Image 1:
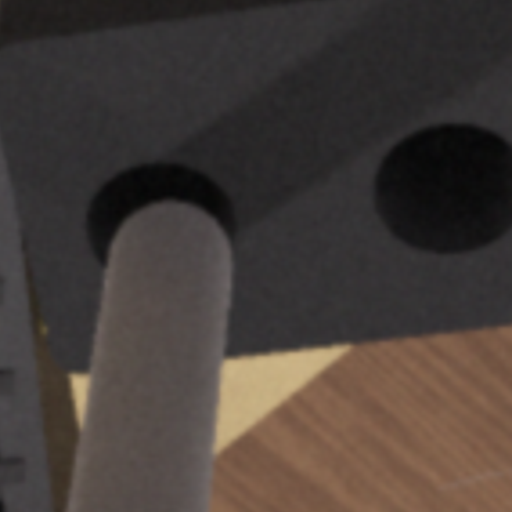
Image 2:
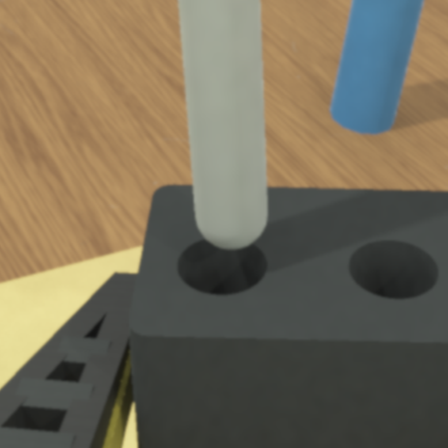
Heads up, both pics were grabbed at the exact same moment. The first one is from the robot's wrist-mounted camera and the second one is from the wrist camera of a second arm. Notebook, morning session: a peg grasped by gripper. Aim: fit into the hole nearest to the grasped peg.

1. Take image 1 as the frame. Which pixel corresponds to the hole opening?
(161, 227)
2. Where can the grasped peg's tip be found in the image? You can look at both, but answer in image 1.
(174, 231)
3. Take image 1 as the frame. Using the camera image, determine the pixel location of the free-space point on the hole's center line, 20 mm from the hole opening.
(152, 417)
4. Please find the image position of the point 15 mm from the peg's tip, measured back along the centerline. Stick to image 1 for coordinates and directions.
(156, 371)
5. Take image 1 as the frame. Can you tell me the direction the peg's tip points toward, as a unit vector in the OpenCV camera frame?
[0.13, -0.54, 0.83]
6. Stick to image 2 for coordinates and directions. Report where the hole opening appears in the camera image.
(222, 264)
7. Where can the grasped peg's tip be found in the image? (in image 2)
(233, 241)
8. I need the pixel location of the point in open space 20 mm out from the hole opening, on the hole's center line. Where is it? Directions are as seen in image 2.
(221, 104)
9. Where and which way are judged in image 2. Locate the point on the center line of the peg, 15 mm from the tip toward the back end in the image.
(226, 120)
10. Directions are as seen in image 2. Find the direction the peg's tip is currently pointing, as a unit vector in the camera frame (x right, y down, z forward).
[0.02, 0.86, 0.50]
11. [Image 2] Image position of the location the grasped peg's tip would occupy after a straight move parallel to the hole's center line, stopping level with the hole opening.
(233, 258)
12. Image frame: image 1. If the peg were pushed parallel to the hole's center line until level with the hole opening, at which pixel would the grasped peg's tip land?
(175, 210)
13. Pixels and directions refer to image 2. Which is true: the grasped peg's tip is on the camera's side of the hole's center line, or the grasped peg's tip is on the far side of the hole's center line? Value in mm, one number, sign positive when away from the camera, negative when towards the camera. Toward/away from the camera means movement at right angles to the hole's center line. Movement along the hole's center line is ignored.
+1
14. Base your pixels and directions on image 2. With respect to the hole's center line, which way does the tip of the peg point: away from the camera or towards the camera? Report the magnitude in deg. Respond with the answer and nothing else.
1 deg towards
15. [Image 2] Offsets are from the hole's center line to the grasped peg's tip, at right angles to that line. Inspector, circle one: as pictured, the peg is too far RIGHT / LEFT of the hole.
Right
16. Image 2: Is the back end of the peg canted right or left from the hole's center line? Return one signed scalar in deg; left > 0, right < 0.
+3
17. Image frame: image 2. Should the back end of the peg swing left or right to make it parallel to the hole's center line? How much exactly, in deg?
3 deg right
